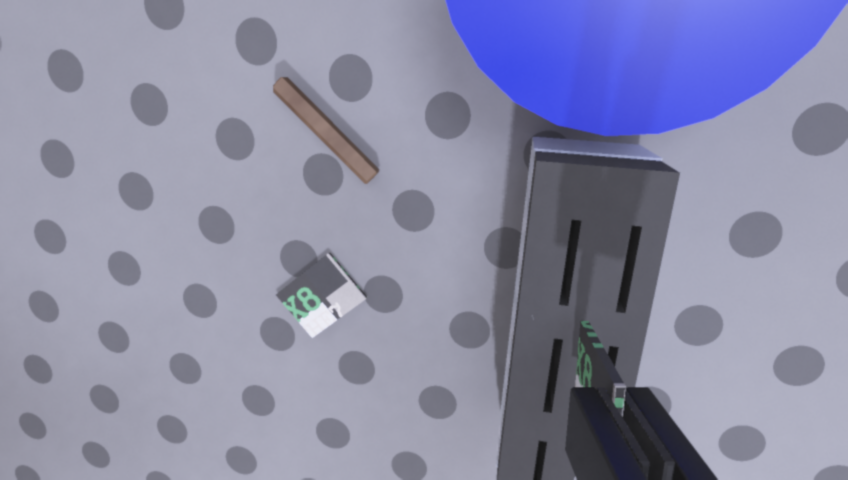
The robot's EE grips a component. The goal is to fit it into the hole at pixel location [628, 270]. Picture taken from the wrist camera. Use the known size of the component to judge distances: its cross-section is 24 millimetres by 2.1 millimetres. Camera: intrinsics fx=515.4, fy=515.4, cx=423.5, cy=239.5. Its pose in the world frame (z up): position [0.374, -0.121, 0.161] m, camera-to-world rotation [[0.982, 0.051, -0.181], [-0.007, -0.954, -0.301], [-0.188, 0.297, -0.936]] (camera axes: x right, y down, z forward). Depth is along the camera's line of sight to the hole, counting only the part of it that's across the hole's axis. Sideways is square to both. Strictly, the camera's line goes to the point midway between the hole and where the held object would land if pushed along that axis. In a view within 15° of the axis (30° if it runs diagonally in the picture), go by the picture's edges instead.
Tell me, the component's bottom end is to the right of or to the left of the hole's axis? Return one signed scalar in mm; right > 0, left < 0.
-18.6
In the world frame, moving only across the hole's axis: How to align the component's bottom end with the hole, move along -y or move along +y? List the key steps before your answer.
Move right ≈ 18.6 mm, along [0.93, 0.36, 0.00]
Move to the far side ≈ -18.0 mm, along [0.36, -0.93, 0.00]
y: 18.6 × 0.36 + -18.0 × -0.93 = 23.4 mm
=> +y
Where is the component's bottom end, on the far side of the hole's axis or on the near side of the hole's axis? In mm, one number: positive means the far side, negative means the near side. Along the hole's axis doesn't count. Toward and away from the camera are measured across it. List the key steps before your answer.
Leading end at [580, 362], hole at [628, 270]
Gap along the axis ≈ 8.6 mm
Pushed straight in, it lands at [578, 346]
Its miss has a component of 61.3 px to the far side
Scale that way ≈ 3.41 px/mm
Offset = 61.3 / 3.41 = 18.0 mm
=> +18.0
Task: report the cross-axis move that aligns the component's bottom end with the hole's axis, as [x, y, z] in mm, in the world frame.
[10.9, 23.4, 0.0]
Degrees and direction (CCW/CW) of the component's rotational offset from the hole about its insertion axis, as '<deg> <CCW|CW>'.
4 CCW
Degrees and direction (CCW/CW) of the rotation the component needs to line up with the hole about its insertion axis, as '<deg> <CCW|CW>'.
4 CW
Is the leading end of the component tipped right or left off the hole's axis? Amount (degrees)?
7 degrees left
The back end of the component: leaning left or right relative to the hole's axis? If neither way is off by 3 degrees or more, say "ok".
right
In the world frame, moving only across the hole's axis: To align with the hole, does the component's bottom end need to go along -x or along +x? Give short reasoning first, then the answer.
Move right ≈ 18.6 mm, along [0.93, 0.36, 0.00]
Move to the far side ≈ -18.0 mm, along [0.36, -0.93, 0.00]
x: 18.6 × 0.93 + -18.0 × 0.36 = 10.8 mm
=> +x
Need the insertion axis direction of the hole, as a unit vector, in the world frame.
[0.00, 0.00, -1.00]
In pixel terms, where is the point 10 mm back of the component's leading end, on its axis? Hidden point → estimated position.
[589, 382]
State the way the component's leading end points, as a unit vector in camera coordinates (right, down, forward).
[0.07, -0.26, 0.96]
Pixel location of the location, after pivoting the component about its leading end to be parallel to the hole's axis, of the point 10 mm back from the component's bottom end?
[584, 383]
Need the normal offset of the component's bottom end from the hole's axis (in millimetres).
25.9
